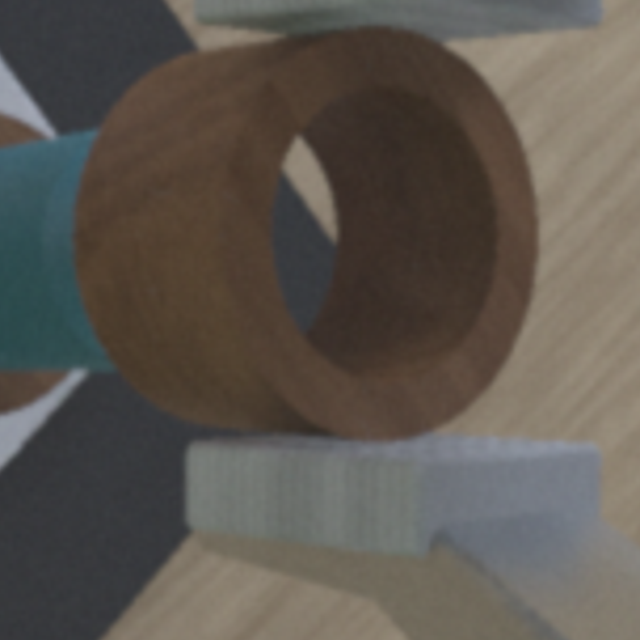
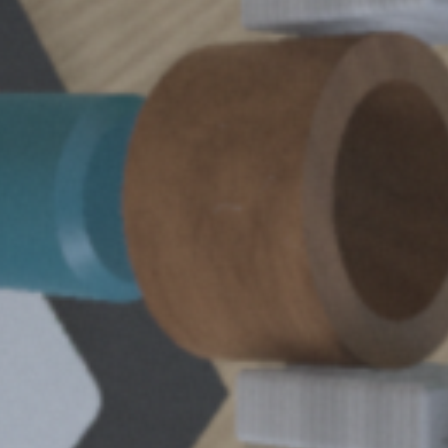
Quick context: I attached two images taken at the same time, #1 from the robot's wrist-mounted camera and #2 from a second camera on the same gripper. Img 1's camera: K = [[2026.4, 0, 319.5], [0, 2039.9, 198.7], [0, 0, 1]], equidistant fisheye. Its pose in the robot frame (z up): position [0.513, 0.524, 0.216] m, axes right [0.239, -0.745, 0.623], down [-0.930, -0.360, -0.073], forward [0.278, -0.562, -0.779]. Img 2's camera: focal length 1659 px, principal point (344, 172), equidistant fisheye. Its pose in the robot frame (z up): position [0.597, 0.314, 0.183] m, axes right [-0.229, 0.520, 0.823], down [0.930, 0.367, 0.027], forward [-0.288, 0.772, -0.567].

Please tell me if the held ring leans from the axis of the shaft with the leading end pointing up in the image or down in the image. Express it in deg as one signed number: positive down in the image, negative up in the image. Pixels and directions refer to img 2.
+2.5
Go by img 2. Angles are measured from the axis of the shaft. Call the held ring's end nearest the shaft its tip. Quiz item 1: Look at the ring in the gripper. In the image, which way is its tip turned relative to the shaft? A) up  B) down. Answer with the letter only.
B
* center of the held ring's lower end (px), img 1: (231, 237)
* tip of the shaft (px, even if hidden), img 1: (160, 244)
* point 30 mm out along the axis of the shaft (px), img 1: (383, 222)
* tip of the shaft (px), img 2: (141, 197)
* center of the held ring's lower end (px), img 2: (225, 201)
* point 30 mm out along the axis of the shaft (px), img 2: (387, 209)
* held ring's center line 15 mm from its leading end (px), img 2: (352, 200)
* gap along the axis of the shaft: 10.9 mm
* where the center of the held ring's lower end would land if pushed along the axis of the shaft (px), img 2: (143, 197)
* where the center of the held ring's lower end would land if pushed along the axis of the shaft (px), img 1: (158, 244)
